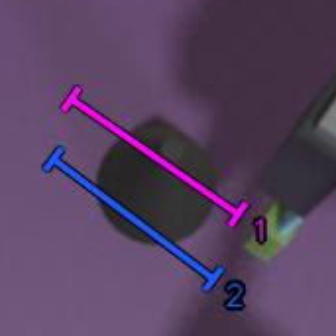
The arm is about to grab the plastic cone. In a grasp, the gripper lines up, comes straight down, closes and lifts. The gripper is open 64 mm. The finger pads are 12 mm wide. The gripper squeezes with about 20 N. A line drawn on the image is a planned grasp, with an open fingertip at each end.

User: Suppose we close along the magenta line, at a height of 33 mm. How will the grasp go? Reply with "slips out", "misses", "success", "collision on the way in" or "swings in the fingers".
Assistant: success
